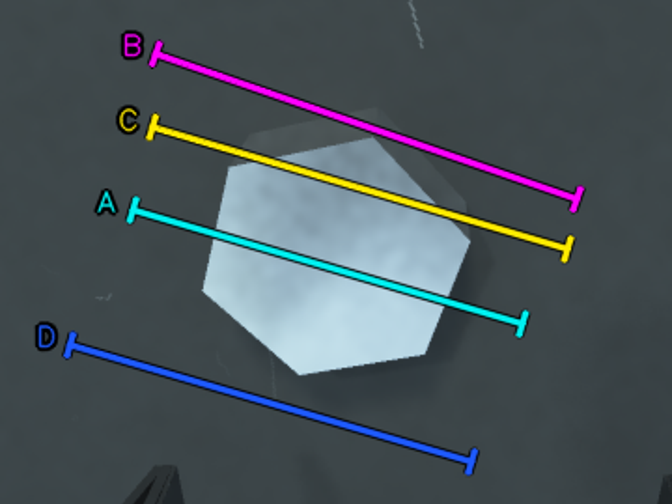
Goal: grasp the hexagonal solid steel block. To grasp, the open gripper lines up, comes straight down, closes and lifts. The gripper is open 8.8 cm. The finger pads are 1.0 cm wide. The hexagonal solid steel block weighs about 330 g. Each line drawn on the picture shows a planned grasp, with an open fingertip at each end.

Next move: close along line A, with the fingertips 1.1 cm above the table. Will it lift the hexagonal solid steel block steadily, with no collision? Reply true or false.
true
